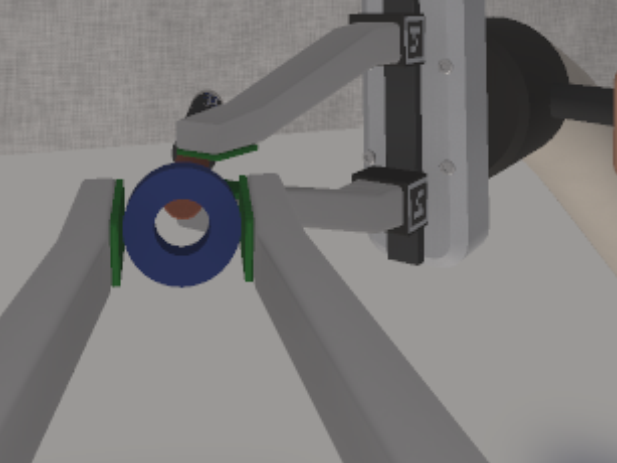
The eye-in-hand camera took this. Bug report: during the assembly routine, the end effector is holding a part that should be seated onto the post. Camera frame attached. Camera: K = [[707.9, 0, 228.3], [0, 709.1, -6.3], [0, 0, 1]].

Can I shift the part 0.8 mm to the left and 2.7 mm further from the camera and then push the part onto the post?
Not yet. That move goes the wrong way. Swing the part's tail end 4.2° to the left, pivoting on its leading end. Move the part 0.8 mm to the left and 2.7 mm nearer to the camera. Then slide it straight on.

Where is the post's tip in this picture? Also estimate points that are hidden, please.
(182,199)

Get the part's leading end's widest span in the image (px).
116 px

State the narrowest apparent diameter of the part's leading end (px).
112 px

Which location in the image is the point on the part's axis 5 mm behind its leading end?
(182,226)

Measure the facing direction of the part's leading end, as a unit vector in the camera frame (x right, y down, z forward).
[-0.07, 0.02, 1.00]

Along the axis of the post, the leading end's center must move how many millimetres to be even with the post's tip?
3.3 mm

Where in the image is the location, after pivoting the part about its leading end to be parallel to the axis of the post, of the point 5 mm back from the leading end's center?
(180,226)

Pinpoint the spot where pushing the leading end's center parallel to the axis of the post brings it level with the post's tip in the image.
(183,213)
